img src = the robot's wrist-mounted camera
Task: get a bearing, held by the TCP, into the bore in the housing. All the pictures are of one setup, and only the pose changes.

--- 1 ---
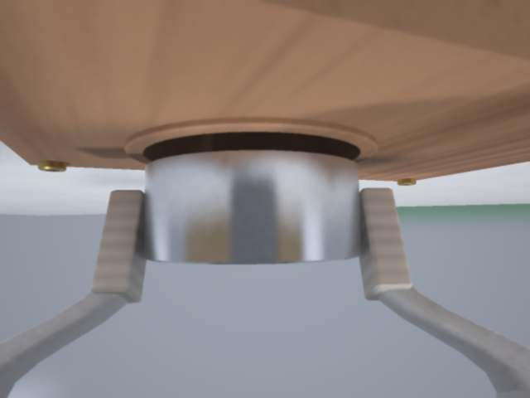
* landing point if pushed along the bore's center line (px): x=252, y=158
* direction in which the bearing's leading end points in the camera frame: [-0.01, -1.00, 0.08]

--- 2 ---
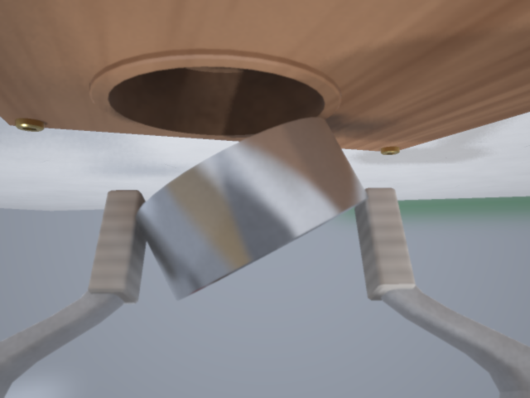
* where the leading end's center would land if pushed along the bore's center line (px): x=234, y=110
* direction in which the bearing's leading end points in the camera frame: [-0.47, -0.88, 0.11]

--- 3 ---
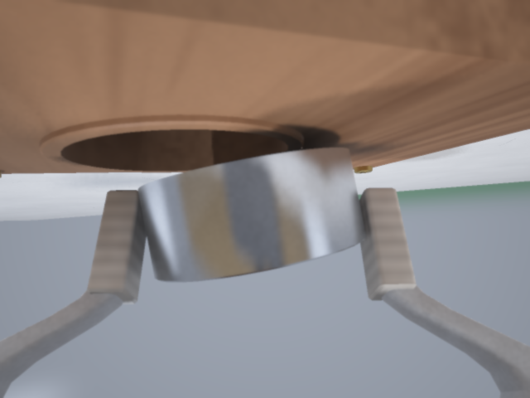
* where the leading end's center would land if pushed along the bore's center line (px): x=243, y=152
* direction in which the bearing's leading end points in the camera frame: [-0.19, -0.98, 0.01]

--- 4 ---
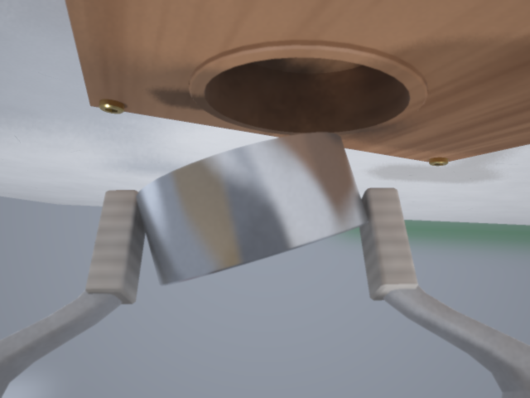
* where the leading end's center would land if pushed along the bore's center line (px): x=246, y=95
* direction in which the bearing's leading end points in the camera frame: [-0.29, -0.95, 0.10]

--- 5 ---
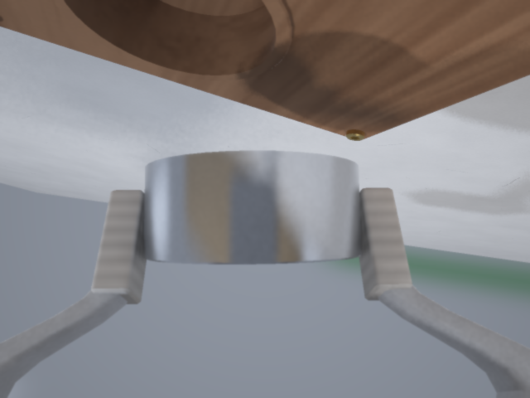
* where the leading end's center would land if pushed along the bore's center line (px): x=273, y=53
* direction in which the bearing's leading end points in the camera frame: [-0.01, -1.00, 0.08]
